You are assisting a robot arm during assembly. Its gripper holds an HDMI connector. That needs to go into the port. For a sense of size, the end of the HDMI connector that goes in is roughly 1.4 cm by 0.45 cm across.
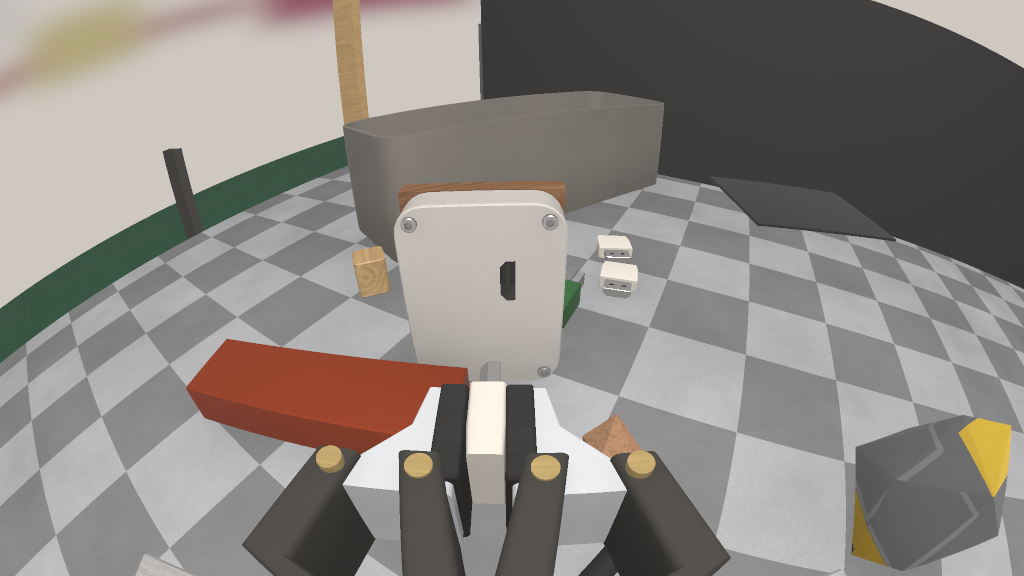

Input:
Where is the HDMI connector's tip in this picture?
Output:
(491, 382)

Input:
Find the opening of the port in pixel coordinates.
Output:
(507, 281)

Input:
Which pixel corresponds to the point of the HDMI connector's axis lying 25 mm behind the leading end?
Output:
(487, 475)

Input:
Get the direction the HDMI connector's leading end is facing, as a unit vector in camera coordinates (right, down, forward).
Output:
[0.00, -0.53, 0.85]

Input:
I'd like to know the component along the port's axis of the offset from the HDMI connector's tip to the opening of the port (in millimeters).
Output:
44.0 mm

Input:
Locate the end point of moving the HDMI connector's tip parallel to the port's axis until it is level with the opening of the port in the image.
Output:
(496, 281)

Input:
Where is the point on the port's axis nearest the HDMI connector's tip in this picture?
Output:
(506, 382)

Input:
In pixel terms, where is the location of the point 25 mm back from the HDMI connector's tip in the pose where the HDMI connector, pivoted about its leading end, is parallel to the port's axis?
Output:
(487, 475)
